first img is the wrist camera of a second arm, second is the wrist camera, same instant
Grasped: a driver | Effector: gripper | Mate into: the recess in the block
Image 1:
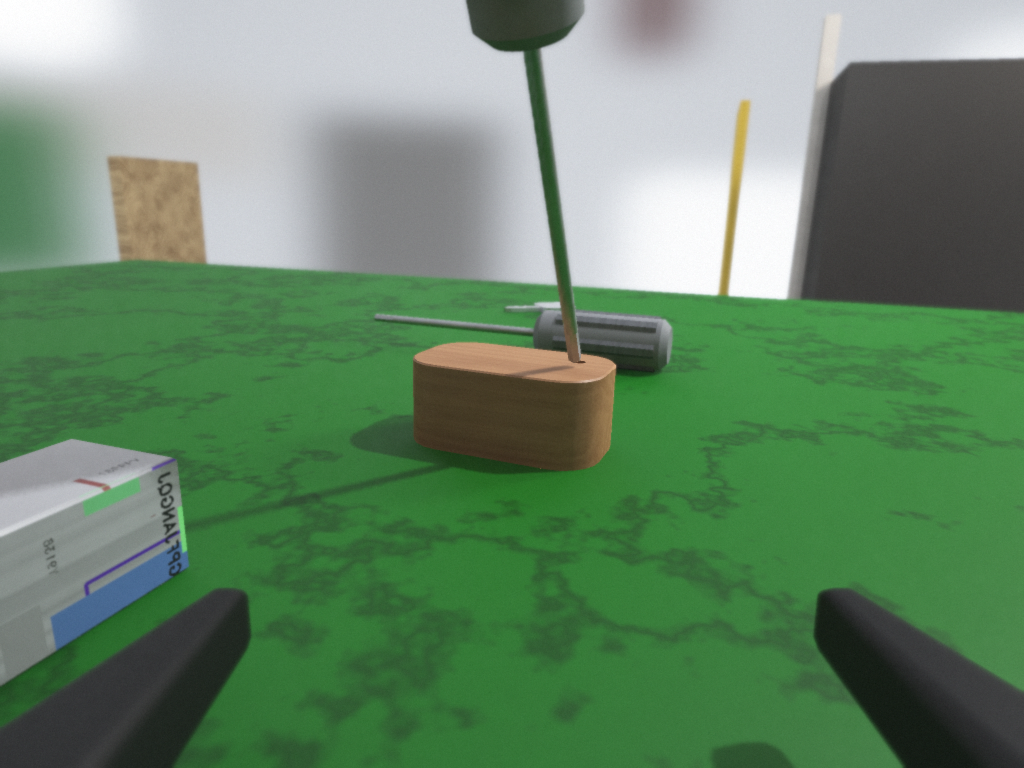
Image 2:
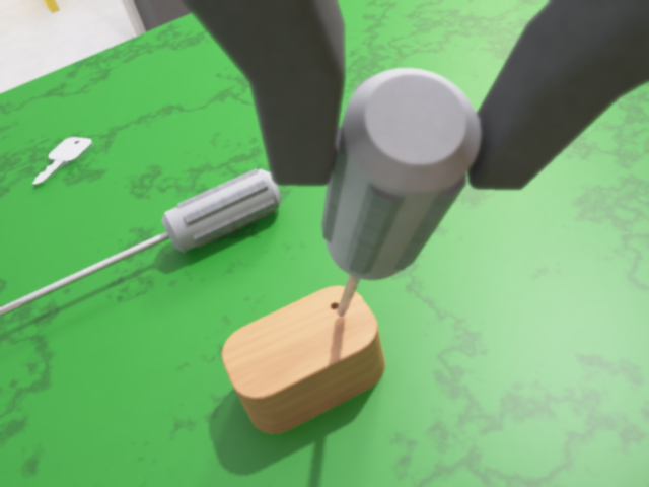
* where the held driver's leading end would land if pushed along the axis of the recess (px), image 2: [342, 316]
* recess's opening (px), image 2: [334, 306]
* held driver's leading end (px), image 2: [341, 312]
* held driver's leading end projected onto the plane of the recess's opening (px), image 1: [574, 366]

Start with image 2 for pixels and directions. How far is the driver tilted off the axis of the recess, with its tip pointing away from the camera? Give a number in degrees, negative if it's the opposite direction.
30

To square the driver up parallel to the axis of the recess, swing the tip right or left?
right

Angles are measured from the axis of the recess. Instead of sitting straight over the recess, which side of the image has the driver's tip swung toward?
Left
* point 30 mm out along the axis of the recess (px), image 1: [585, 252]

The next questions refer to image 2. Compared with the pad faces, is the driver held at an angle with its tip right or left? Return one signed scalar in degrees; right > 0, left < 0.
0
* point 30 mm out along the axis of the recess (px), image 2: [318, 249]
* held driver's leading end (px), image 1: [574, 359]
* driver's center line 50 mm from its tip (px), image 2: [355, 276]
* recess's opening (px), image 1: [579, 362]
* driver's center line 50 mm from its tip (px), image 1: [551, 192]

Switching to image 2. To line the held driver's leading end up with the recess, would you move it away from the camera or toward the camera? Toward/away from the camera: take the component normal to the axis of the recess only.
away

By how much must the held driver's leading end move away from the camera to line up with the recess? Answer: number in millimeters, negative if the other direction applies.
5.6
